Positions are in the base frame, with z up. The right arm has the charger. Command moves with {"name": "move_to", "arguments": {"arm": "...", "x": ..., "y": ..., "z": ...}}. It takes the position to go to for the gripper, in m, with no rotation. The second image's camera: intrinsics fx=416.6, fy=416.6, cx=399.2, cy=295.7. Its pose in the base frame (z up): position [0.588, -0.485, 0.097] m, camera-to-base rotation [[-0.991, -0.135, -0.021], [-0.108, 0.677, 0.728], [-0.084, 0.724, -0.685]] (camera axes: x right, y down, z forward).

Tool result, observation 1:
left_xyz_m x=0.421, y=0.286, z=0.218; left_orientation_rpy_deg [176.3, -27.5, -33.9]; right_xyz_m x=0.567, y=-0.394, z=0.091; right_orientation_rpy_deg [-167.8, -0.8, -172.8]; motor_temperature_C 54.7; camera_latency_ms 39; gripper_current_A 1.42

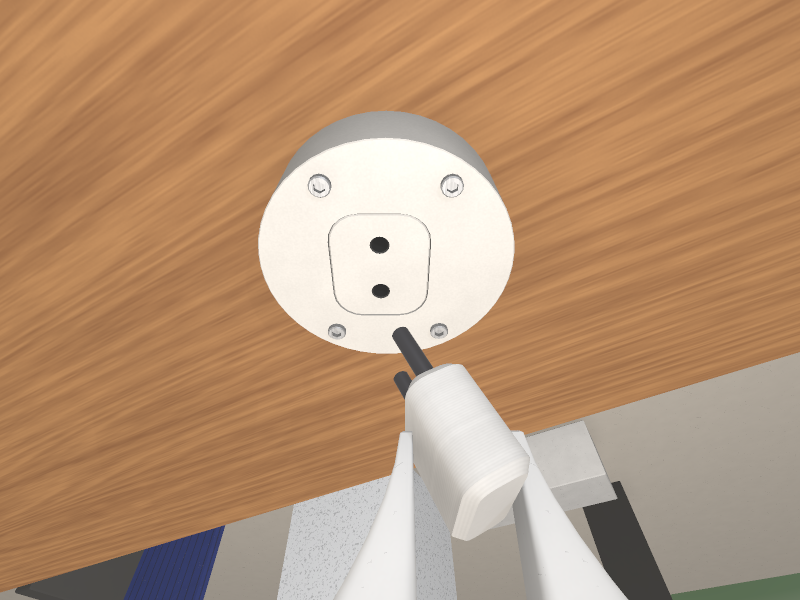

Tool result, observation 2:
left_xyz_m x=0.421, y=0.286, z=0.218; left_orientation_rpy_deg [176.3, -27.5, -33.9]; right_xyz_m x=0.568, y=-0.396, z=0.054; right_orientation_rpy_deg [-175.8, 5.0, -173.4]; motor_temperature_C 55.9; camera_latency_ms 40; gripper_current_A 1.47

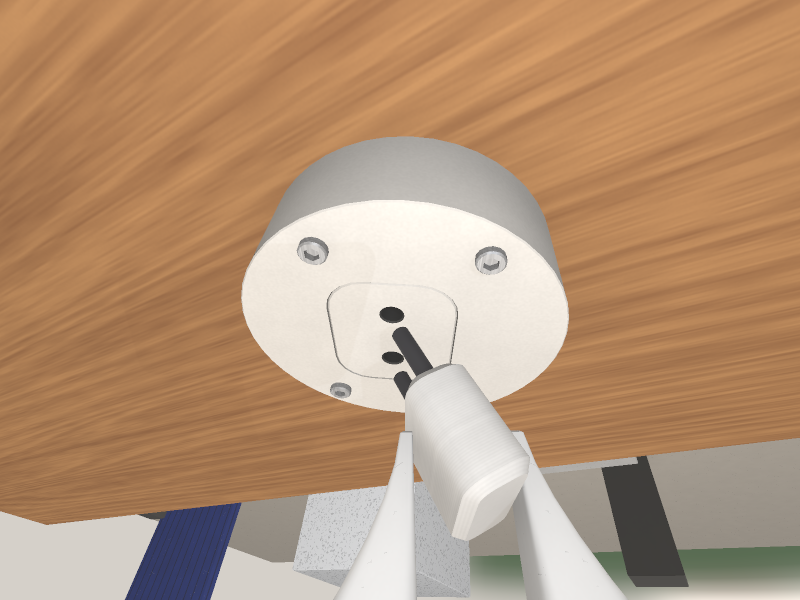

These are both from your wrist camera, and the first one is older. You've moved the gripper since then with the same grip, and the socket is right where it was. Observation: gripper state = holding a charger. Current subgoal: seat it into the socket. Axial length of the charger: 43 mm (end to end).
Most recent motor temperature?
55.9 C
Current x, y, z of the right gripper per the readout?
x=0.568, y=-0.396, z=0.054
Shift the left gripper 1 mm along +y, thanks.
{"name": "move_to", "arguments": {"arm": "left", "x": 0.421, "y": 0.287, "z": 0.218}}
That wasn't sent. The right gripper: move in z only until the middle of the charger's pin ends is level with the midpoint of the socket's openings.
{"name": "move_to", "arguments": {"arm": "right", "x": 0.568, "y": -0.396, "z": 0.049}}
